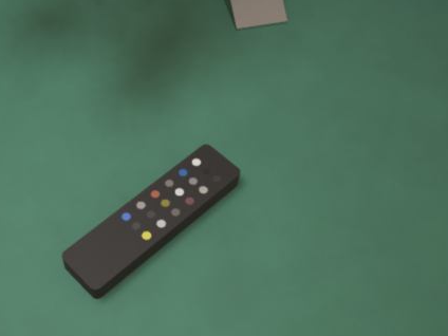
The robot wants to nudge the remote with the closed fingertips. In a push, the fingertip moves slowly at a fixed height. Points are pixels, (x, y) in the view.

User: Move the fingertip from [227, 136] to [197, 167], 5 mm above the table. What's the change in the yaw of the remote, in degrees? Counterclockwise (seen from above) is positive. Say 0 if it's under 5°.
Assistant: 0
